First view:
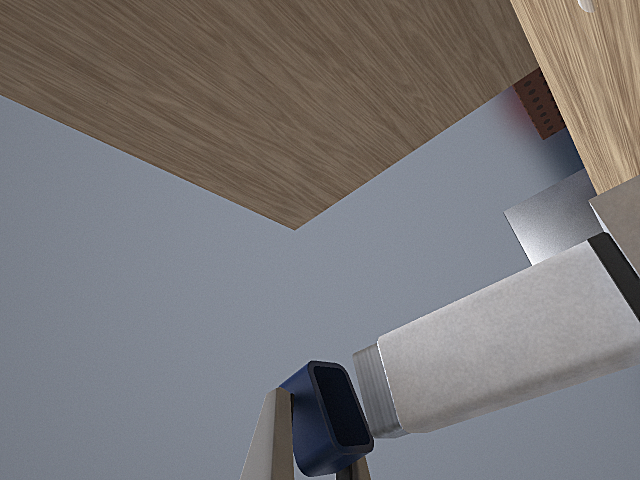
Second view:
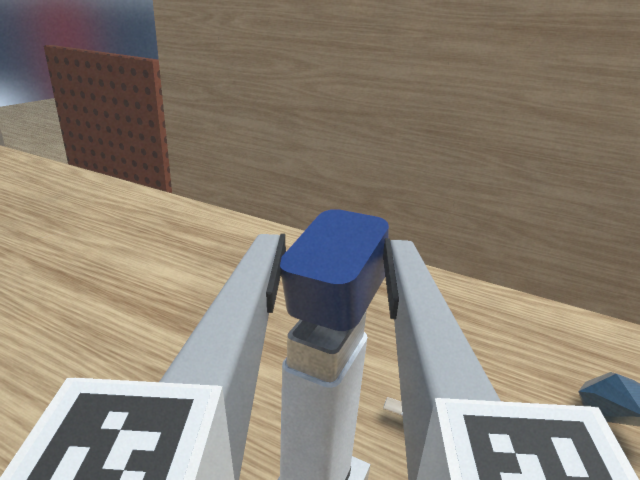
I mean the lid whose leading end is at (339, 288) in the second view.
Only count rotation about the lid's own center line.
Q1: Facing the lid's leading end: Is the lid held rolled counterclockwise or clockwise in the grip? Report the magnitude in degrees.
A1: 23° counterclockwise
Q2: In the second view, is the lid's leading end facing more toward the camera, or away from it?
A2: Away
